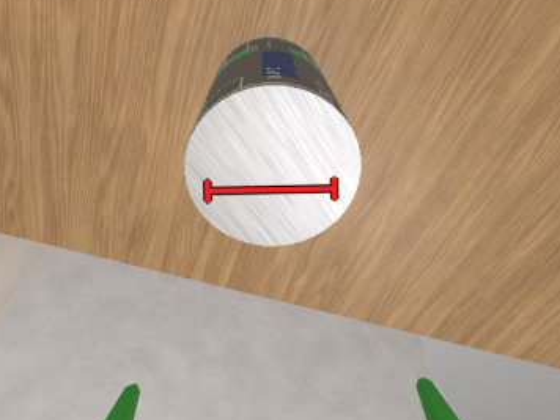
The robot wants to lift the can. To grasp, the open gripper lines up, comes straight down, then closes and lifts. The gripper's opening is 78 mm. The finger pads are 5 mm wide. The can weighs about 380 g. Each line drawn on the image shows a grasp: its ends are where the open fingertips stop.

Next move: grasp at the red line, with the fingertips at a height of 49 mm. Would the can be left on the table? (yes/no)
yes
